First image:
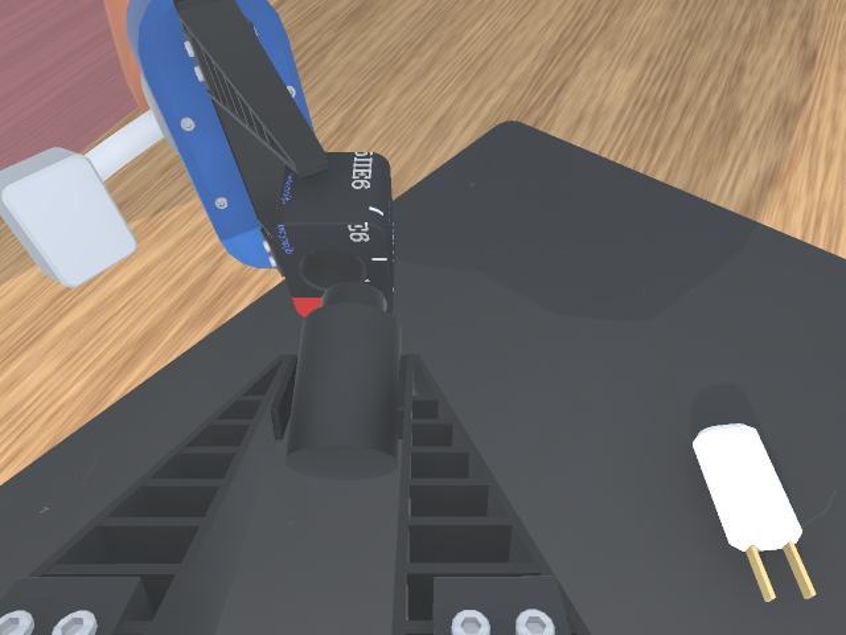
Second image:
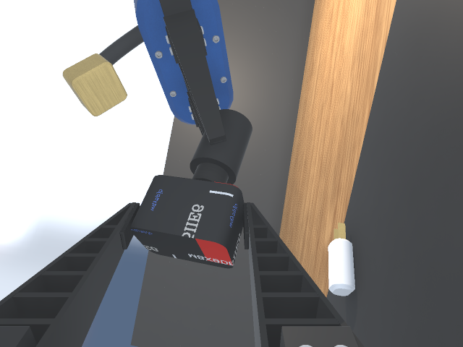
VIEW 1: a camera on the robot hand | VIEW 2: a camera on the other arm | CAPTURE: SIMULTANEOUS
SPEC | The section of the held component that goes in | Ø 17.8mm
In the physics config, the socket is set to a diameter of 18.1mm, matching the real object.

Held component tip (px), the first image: [354, 300]
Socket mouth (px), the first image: [332, 272]
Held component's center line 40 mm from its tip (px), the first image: [344, 440]
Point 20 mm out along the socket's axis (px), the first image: [326, 331]
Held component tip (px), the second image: [206, 187]
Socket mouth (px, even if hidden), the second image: [196, 194]
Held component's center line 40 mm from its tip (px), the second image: [228, 132]
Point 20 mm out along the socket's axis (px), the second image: [207, 162]
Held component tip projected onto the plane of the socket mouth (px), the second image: [202, 201]
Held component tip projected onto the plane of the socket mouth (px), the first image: [356, 275]

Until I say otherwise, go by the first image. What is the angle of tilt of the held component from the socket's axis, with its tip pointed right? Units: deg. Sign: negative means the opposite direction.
-1

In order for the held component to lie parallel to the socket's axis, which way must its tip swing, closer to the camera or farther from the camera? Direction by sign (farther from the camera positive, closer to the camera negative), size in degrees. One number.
2

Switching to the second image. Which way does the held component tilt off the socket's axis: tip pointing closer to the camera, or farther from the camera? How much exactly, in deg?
Farther, 1°

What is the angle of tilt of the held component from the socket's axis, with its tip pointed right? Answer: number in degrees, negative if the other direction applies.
-2

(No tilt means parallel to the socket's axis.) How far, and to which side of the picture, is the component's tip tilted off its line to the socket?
2° to the left
